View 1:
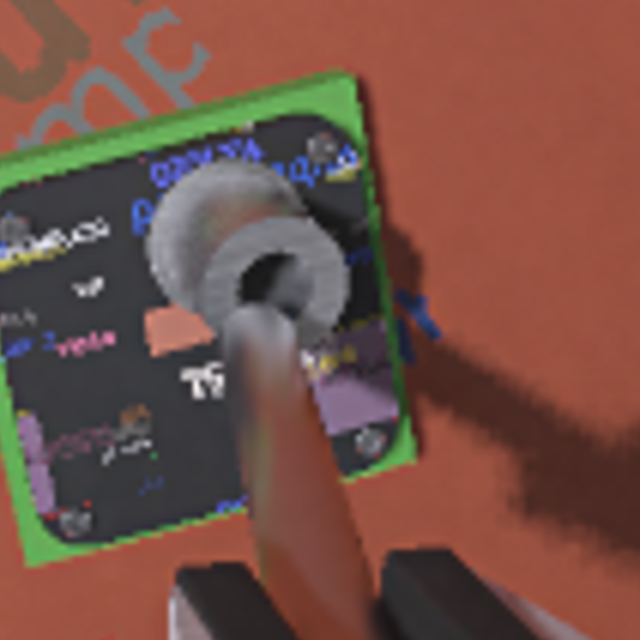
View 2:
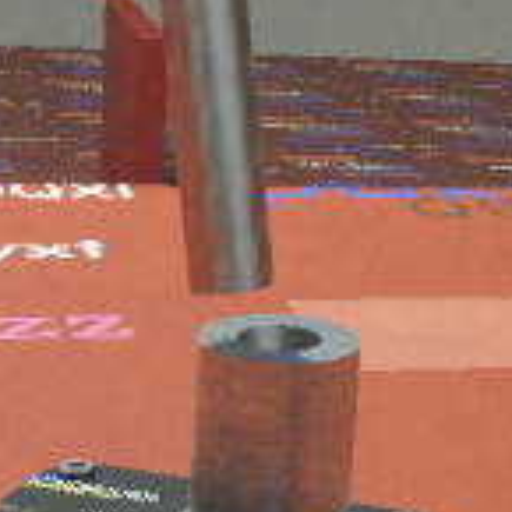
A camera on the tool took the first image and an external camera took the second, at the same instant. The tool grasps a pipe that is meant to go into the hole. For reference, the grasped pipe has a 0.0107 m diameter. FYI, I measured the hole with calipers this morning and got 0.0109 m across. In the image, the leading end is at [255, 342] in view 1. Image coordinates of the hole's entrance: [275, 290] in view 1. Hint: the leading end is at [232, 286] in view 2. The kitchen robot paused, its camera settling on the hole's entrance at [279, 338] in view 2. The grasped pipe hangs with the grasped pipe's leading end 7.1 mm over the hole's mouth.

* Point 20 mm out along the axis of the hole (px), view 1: [316, 334]
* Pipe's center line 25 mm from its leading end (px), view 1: [272, 406]
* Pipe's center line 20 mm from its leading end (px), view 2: [216, 129]
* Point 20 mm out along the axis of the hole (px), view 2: [288, 186]
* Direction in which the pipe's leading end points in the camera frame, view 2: [0.07, 0.99, 0.15]
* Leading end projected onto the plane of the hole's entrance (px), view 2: [229, 340]
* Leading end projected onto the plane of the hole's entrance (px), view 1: [242, 325]

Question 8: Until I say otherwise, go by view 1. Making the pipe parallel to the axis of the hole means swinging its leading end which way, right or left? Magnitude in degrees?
Left, 10°

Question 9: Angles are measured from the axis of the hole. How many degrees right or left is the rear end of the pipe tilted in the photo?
10° left.

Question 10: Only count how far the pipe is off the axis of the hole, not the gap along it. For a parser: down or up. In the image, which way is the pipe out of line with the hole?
down

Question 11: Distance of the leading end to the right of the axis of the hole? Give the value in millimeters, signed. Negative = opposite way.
-4

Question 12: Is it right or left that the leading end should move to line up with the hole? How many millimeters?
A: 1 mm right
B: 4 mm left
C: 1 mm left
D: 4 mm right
D

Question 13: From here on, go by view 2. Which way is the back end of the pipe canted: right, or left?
It's canted left.

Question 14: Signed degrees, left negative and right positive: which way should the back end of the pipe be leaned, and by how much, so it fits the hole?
+8°

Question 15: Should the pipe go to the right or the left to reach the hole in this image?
The right
